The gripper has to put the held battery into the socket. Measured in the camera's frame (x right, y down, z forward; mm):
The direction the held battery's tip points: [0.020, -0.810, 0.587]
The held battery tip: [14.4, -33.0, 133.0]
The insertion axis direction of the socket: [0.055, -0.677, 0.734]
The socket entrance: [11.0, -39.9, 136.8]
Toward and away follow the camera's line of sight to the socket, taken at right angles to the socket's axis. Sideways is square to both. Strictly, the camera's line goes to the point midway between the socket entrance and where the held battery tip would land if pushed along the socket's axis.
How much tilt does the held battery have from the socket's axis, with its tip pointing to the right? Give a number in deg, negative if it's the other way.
-1
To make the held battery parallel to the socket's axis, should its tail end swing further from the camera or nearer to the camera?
Nearer
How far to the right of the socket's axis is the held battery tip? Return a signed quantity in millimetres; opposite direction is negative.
3.6
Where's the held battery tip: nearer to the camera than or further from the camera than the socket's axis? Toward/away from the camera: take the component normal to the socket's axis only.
Further
